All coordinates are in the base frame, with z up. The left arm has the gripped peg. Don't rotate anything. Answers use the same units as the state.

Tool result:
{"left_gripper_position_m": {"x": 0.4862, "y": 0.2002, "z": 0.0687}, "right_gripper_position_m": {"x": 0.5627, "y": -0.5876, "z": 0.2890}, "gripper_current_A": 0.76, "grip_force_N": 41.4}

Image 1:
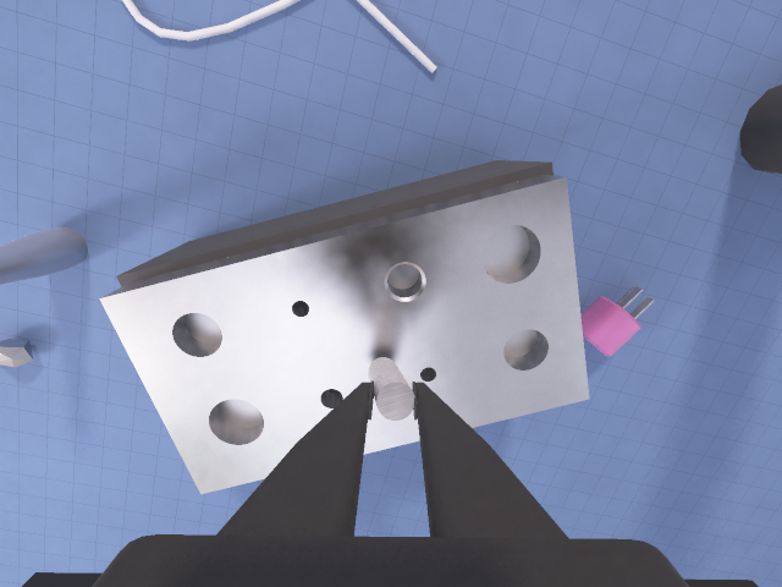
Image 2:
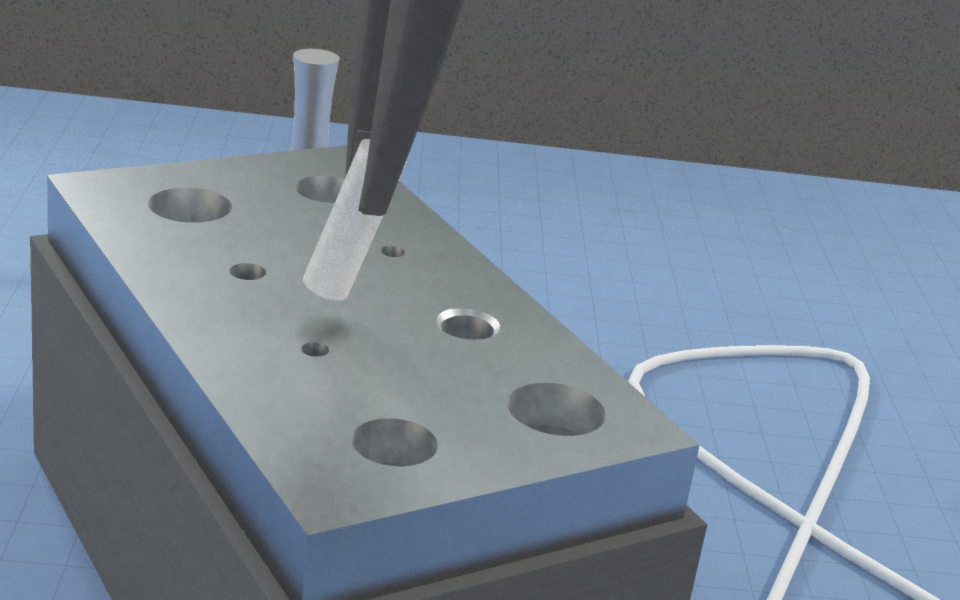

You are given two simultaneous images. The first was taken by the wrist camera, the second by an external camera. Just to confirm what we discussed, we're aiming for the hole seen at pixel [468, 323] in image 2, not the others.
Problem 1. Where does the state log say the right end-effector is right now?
{"x": 0.5627, "y": -0.5876, "z": 0.2890}
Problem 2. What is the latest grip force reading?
41.4 N
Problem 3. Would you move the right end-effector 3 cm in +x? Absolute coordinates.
{"x": 0.5927, "y": -0.5876, "z": 0.2890}
